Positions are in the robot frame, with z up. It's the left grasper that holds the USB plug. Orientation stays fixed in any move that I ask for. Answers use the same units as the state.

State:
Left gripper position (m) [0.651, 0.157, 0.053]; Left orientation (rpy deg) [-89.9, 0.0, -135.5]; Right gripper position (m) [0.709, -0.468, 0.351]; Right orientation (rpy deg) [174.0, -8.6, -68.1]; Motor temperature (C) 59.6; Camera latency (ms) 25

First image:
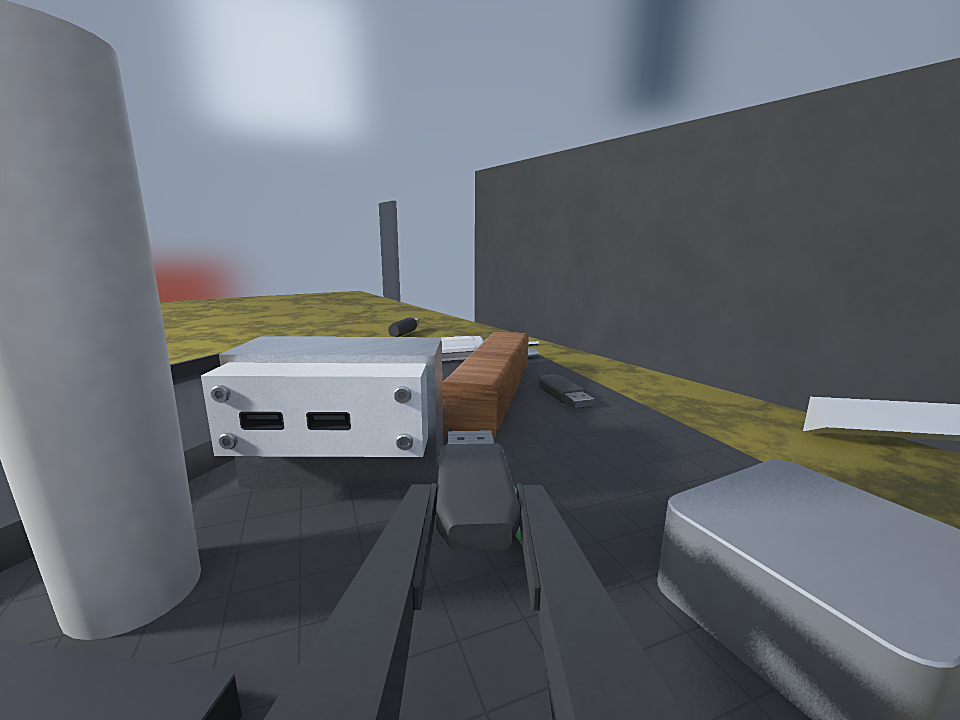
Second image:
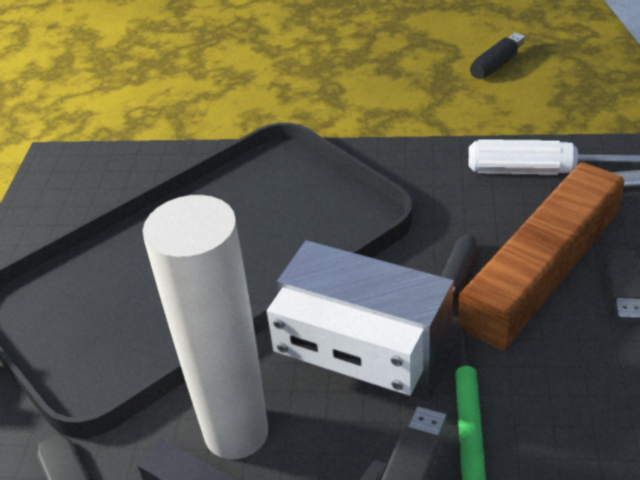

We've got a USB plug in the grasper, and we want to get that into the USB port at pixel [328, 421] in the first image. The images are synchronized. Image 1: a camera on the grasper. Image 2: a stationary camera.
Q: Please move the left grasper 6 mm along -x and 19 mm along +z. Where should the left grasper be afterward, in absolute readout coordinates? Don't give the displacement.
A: [0.645, 0.157, 0.072]
